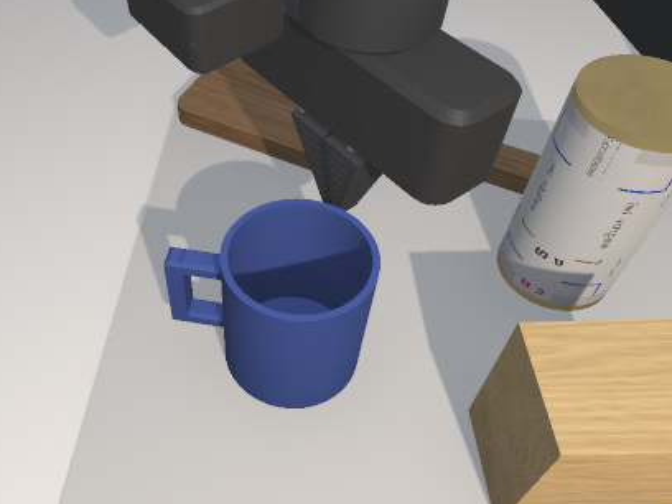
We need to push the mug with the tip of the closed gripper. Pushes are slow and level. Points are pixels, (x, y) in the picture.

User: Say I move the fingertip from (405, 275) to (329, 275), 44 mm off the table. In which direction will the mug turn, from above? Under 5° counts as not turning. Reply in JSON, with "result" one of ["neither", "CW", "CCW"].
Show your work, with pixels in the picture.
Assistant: In the picture, it goes mostly left.
The center of mass is at (282, 311). Projected to the push's height, it's at (283, 299).
The push's line passes above the center of mass.
Pushing left, above the center of mass, turns it counterclockwise.
Answer: {"result": "CCW"}
